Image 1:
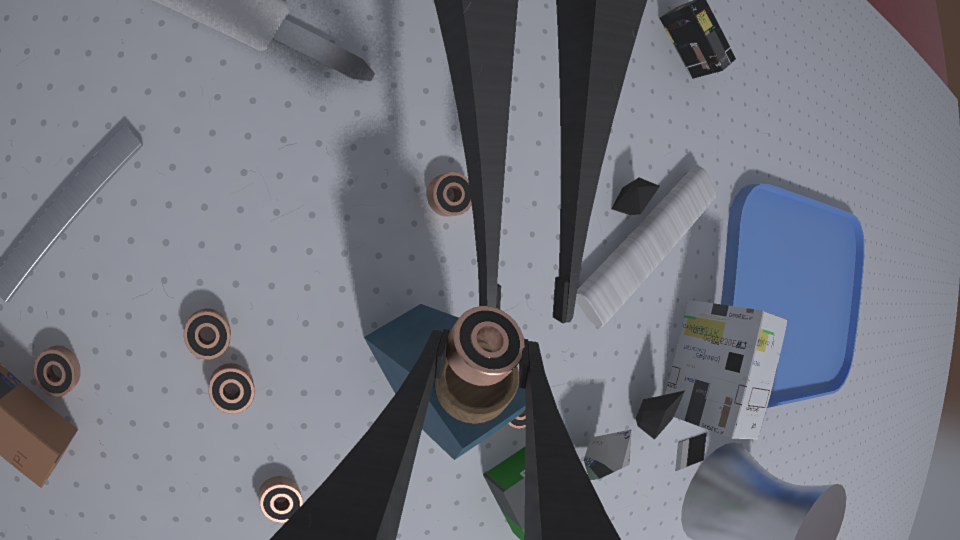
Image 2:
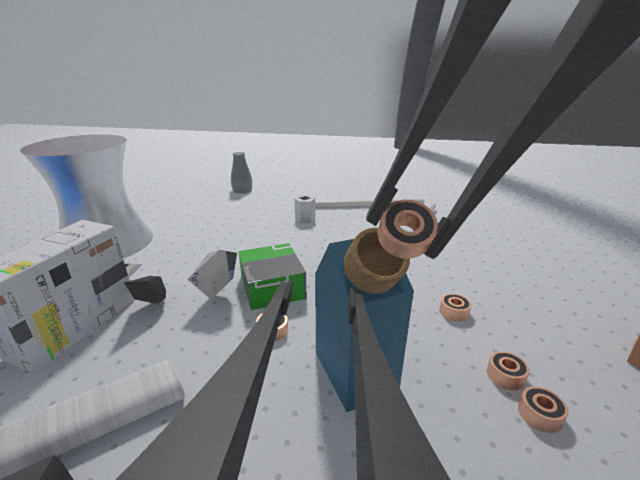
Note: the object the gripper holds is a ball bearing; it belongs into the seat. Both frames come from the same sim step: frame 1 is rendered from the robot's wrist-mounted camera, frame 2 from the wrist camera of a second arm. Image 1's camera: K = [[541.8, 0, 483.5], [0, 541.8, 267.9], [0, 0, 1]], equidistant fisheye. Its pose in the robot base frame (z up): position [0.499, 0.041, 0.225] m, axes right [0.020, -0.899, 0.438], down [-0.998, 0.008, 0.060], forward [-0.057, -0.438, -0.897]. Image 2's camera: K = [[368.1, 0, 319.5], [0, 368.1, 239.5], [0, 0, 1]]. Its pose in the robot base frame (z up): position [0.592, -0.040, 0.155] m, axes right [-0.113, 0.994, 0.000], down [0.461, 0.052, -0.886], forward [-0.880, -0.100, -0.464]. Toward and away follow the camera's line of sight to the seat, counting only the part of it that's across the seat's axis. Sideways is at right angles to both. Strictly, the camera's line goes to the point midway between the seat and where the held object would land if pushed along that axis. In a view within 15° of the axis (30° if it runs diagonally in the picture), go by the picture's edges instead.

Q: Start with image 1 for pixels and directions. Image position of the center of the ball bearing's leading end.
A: (479, 351)
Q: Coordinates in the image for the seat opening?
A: (478, 375)
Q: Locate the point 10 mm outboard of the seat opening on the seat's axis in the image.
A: (483, 365)
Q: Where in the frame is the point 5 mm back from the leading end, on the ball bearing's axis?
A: (485, 344)
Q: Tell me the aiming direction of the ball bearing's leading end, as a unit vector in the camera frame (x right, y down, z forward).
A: [-0.32, 0.50, 0.80]
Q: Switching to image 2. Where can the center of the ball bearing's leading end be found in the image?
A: (404, 234)
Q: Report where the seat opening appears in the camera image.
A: (381, 253)
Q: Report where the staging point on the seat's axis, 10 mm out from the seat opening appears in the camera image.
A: (390, 241)
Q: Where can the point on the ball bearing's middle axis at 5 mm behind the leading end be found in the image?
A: (407, 227)
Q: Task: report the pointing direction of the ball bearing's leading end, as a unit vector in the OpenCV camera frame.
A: [0.00, 0.48, 0.88]
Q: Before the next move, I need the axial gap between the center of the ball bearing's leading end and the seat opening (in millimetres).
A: 19.2 mm
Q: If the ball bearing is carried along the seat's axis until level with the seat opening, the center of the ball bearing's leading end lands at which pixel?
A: (385, 257)
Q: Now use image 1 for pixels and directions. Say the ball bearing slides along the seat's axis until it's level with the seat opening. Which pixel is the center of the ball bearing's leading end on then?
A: (471, 370)
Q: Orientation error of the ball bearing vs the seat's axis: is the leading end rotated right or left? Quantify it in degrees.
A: Left, 8 deg
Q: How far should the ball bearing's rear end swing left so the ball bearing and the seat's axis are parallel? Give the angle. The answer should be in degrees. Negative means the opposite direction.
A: 8
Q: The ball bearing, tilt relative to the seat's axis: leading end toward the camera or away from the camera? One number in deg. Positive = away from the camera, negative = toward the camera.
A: -9
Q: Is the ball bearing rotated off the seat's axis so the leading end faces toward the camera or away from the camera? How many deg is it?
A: Toward, 9 deg
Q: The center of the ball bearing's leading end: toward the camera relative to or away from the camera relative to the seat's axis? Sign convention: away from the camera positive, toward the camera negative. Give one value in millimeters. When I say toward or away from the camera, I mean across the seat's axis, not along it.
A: 0.4
